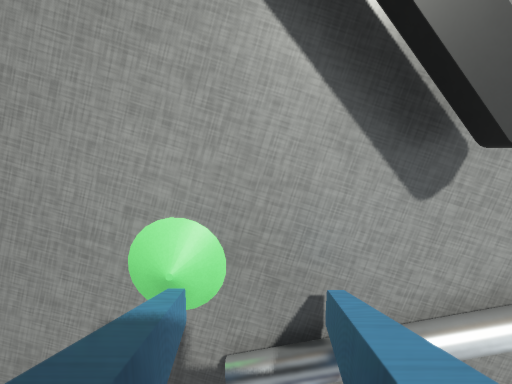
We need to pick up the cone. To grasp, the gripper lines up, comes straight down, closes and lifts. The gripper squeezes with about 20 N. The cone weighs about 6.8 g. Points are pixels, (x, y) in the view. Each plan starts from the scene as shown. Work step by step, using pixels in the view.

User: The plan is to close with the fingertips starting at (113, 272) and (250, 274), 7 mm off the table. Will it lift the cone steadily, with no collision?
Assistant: Way in: clear.
The fingers overlap it by 5 mm from their tips.
They meet a corner or a slope.
That's too steep for friction to hold.
Answer: No.

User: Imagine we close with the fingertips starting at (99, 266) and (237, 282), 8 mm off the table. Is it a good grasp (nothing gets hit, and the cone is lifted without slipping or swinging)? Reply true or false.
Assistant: Way in: clear.
The fingers overlap it by 4 mm from their tips.
They meet a corner or a slope.
That's too steep for friction to hold.
Answer: false
